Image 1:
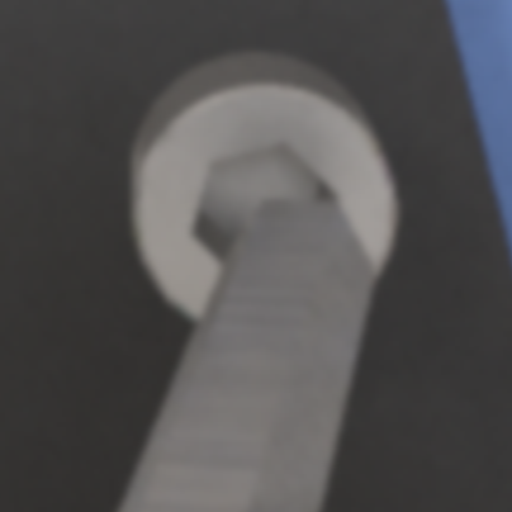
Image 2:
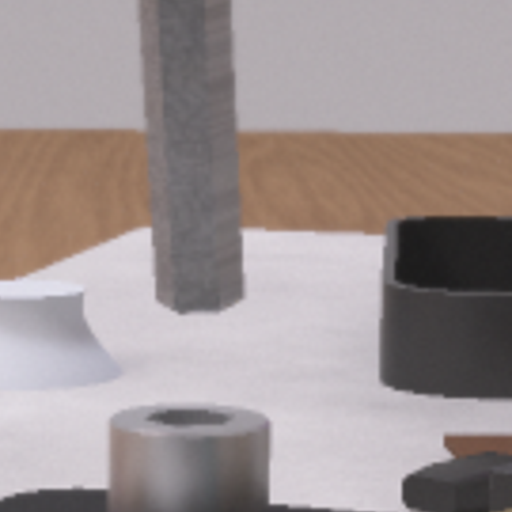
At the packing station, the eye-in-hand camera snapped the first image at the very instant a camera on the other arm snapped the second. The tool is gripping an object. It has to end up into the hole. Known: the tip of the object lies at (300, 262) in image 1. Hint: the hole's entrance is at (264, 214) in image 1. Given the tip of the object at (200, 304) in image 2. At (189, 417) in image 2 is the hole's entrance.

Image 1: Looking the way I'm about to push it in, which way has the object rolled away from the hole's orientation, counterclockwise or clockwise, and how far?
Clockwise, 16°.
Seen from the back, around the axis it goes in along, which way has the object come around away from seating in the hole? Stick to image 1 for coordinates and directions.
Clockwise
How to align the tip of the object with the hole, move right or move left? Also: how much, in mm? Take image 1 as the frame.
1.6 mm left
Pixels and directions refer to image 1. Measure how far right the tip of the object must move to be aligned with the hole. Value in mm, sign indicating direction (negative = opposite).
-1.6
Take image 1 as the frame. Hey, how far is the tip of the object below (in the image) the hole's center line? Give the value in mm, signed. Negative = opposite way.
0.1
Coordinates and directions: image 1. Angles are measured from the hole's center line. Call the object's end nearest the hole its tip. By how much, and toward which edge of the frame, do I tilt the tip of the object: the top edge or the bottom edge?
2° toward the bottom edge
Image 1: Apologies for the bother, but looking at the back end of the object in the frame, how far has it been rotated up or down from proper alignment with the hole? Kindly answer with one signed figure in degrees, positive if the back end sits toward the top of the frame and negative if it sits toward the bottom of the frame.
-2°
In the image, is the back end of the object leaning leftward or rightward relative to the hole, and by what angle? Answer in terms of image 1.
Leftward, 9°
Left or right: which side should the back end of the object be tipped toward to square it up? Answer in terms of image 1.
Right
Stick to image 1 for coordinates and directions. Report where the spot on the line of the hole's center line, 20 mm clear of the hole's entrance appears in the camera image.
(281, 290)
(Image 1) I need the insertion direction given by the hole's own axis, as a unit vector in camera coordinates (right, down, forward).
[0.05, -0.17, 0.98]
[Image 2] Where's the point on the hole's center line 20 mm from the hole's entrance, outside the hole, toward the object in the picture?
(191, 234)
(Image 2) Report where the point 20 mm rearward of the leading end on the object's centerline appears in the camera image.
(190, 122)
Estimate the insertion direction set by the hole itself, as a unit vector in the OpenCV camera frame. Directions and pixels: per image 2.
[-0.01, 0.98, 0.21]
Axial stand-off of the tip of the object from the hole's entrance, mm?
12.3 mm
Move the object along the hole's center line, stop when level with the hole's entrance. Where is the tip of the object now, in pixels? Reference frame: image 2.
(199, 415)
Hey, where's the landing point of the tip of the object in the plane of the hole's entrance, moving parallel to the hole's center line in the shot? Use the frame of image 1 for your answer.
(288, 216)
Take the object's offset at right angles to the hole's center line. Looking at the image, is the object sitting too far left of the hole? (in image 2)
No
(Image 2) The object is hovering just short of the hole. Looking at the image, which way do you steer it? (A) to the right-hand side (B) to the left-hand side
B
